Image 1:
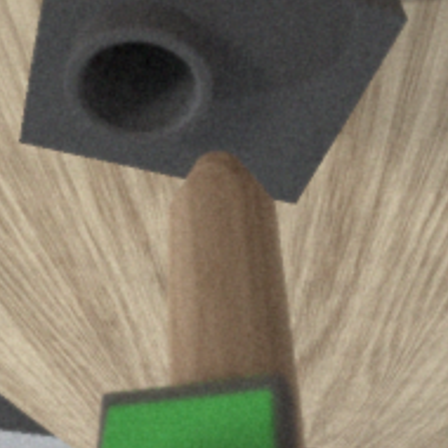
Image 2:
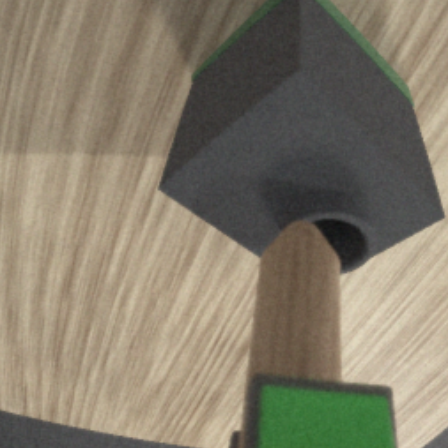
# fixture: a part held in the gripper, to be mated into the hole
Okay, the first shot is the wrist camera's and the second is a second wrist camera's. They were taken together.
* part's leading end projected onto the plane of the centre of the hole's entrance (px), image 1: (218, 132)
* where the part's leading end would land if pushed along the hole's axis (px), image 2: (301, 206)
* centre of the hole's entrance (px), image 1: (138, 91)
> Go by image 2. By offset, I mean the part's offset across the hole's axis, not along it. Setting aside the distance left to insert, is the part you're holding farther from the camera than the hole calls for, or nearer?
Nearer
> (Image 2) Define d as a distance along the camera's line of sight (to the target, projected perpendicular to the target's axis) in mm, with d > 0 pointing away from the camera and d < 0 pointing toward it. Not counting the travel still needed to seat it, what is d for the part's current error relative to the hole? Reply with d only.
-15.9
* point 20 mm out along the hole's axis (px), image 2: (331, 305)
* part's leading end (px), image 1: (218, 167)
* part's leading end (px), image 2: (301, 232)
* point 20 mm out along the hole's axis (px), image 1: (127, 171)
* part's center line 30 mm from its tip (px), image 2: (296, 334)
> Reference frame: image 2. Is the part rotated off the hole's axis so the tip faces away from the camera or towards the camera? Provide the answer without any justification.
away
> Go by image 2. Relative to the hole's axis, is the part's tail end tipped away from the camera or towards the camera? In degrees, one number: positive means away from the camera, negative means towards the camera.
-3
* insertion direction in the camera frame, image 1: [0.00, -0.77, 0.64]
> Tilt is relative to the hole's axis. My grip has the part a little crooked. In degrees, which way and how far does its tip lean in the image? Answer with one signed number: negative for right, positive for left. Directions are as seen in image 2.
-2°
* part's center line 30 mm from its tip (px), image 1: (228, 313)
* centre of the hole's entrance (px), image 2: (328, 247)
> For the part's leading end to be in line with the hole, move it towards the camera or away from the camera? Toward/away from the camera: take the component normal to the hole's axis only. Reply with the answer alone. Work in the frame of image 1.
towards
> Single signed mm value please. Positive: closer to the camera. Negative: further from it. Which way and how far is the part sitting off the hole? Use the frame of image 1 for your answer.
-8.5
